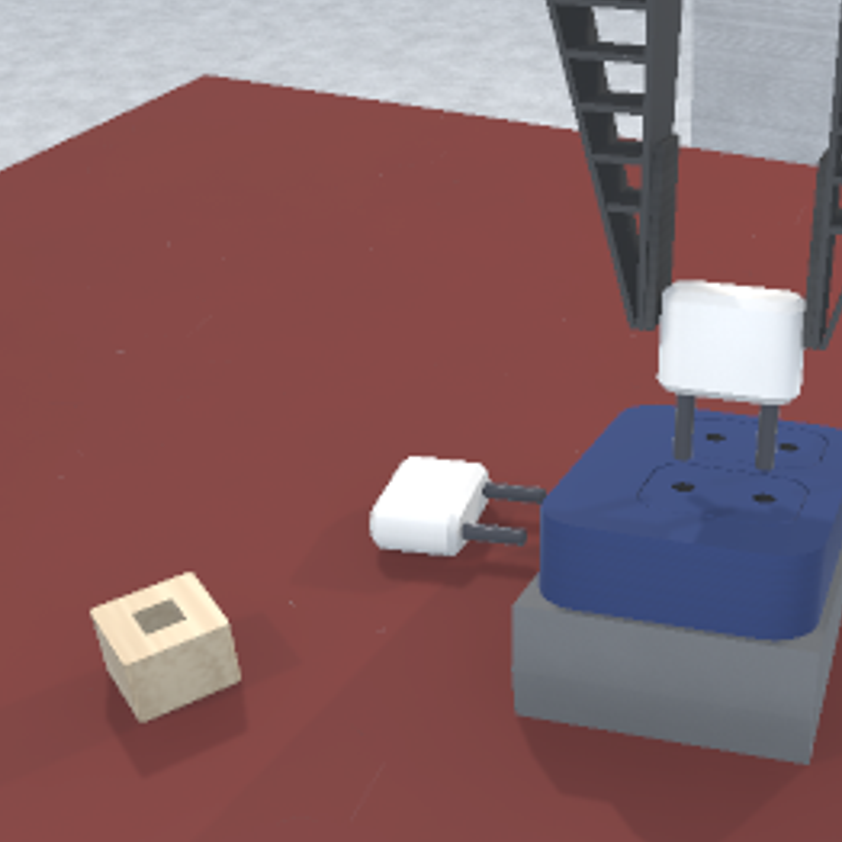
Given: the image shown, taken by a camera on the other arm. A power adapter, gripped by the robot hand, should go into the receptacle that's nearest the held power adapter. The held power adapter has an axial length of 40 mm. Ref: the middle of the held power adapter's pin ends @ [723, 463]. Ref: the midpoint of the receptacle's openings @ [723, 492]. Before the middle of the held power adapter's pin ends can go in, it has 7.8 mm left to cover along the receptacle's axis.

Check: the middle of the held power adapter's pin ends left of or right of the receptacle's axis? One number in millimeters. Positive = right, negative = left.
-1

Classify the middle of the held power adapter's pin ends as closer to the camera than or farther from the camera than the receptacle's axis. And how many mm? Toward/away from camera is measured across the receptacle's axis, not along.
1 mm closer

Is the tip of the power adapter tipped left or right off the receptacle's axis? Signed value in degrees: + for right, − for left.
0

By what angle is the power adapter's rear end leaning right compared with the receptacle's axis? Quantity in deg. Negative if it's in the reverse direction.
0
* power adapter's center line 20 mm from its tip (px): [729, 379]
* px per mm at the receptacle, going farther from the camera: 1.6
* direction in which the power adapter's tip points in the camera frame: [-0.07, 0.94, 0.35]
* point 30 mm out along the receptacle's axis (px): [733, 368]
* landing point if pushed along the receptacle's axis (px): [720, 494]
